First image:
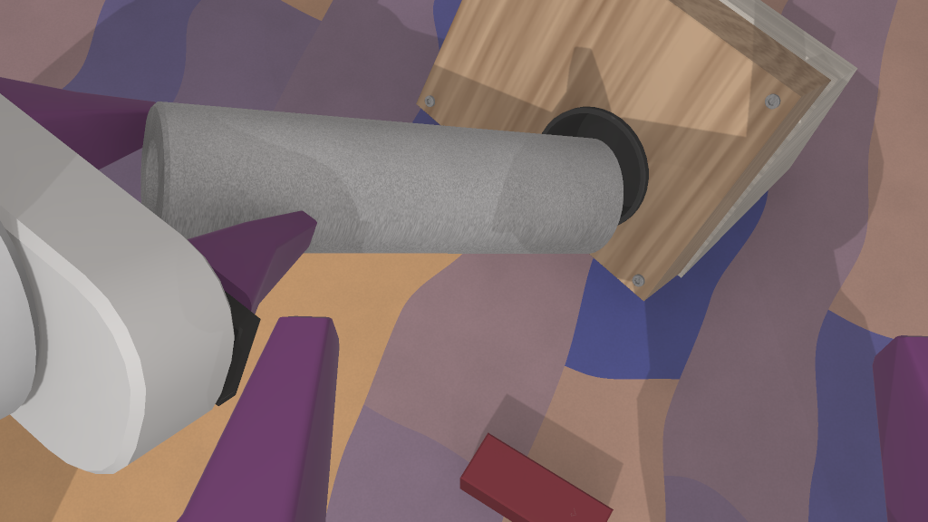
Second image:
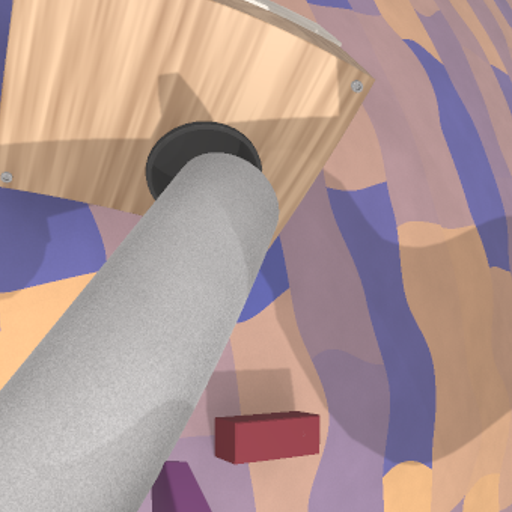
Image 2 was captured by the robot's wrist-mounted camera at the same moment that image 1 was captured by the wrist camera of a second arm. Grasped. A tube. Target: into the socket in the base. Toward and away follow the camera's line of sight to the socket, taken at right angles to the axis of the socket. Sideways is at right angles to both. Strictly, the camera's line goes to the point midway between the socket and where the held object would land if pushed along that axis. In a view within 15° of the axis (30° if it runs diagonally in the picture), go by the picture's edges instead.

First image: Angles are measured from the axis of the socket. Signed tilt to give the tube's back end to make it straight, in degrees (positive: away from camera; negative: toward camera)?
-17°

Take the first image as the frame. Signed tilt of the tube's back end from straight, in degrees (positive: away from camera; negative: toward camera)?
+17°

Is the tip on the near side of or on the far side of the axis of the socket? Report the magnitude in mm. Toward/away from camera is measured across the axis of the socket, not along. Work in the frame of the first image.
near side, 1.2 mm

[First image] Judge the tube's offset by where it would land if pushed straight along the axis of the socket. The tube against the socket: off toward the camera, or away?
toward the camera

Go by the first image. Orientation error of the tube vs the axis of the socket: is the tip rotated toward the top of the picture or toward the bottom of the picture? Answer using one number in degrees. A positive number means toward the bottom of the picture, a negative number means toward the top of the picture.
23

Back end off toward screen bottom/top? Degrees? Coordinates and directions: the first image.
Toward screen top, 23°
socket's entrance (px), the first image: [587, 170]
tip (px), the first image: [586, 196]
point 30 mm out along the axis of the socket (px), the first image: [539, 193]
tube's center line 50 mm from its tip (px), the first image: [450, 190]
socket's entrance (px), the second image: [205, 176]
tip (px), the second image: [226, 203]
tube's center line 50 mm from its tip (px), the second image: [176, 285]
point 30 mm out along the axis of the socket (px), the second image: [222, 232]
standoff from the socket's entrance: 9.1 mm
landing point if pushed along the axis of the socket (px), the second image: [220, 187]
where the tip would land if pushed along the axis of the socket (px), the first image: [599, 189]
